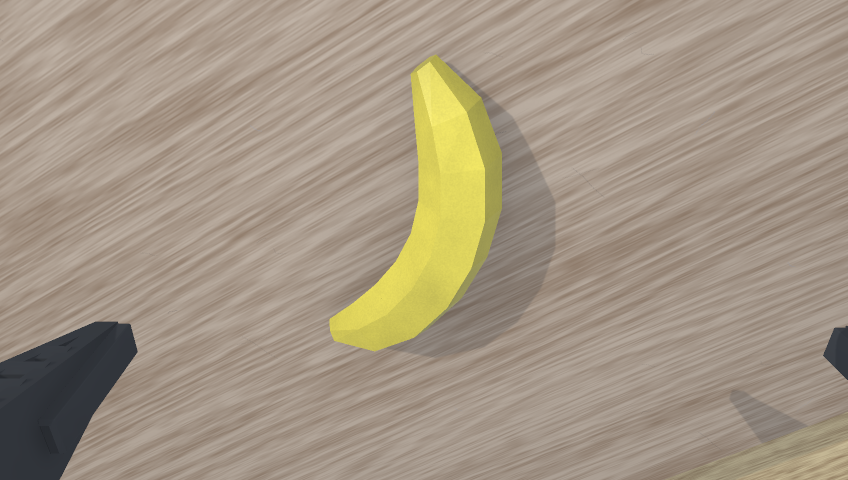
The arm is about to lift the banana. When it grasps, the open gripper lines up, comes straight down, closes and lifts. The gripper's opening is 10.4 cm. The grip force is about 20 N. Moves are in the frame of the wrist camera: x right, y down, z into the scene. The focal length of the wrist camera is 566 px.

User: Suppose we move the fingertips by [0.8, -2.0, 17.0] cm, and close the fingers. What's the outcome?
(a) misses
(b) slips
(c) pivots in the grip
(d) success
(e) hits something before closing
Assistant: d

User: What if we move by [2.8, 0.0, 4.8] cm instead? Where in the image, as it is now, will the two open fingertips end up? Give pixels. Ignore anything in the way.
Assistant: [359, 301] and [800, 304]

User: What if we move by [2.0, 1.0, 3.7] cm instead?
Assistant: [317, 352] and [796, 354]
